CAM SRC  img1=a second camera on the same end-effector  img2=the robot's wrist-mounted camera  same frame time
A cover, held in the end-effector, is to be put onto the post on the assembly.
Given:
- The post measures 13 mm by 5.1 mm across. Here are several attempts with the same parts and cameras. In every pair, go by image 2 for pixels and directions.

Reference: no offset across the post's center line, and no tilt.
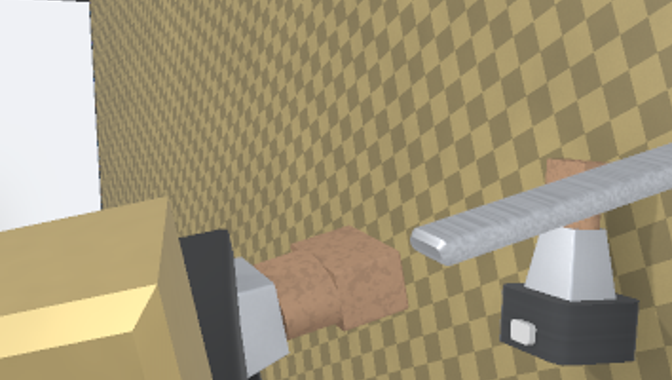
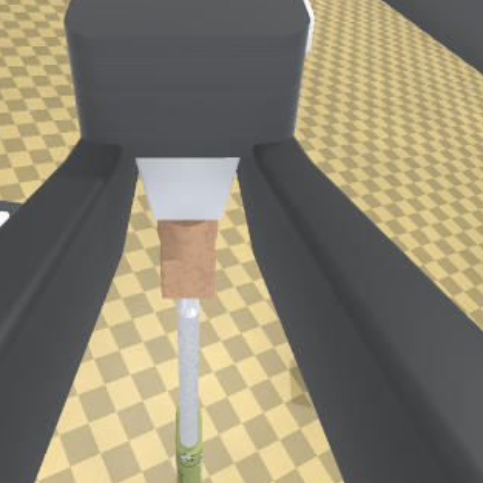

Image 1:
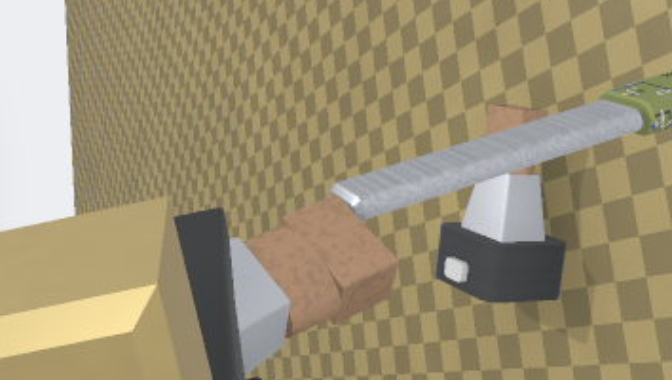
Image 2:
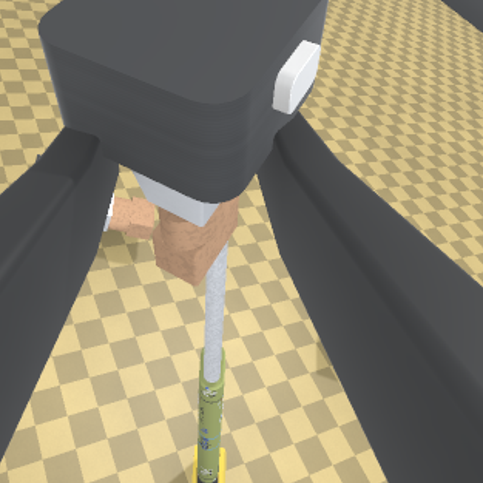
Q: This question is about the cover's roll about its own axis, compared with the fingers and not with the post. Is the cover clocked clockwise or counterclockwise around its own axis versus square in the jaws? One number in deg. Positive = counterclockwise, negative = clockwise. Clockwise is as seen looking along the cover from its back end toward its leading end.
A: -32
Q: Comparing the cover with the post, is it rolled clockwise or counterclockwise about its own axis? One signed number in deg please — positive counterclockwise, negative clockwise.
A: -26
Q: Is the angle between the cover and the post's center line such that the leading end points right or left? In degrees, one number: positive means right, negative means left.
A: +1
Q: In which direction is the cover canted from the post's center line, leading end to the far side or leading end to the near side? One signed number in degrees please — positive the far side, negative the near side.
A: +9
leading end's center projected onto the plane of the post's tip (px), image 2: [197, 249]
